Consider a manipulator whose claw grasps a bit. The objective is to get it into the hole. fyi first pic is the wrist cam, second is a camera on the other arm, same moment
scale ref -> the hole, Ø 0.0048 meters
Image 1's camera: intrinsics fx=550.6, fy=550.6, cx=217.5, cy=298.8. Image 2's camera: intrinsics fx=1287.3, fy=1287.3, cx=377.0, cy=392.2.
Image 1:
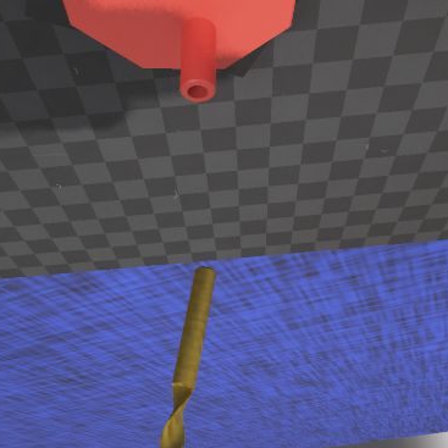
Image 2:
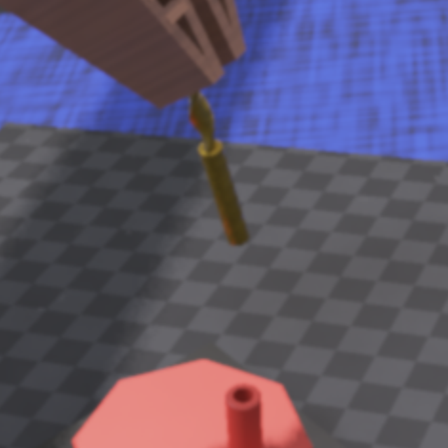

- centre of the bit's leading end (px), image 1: (206, 270)
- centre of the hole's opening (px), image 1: (197, 92)
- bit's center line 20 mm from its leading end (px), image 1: (187, 362)
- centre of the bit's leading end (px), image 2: (238, 239)
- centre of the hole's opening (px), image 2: (243, 395)
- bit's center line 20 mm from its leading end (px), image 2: (216, 166)
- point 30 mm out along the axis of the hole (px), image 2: (237, 295)
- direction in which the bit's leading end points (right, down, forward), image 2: [0.13, 0.61, 0.78]
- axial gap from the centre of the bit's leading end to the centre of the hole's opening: 43.0 mm
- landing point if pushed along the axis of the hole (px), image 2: (246, 388)
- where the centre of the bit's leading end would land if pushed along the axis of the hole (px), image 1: (207, 91)

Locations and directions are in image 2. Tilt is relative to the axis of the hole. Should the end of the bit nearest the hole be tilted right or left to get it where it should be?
left

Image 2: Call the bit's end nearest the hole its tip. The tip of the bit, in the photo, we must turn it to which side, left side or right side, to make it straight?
left

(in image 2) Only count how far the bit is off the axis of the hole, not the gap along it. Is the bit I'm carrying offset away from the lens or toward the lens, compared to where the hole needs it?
It's offset away from the lens.

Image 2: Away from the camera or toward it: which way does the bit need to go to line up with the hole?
toward

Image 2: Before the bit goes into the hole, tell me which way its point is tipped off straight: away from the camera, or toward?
Away

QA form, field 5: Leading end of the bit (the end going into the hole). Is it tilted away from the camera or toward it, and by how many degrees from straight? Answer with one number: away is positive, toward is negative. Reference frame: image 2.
5°

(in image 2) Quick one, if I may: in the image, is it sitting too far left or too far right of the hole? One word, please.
right

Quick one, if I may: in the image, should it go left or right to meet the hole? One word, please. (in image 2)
left

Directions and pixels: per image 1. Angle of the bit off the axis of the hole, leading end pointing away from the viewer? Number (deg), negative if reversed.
6

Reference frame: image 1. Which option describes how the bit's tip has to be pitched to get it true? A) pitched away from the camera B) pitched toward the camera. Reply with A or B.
B

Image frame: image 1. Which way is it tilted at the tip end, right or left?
right

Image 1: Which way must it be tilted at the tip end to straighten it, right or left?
left
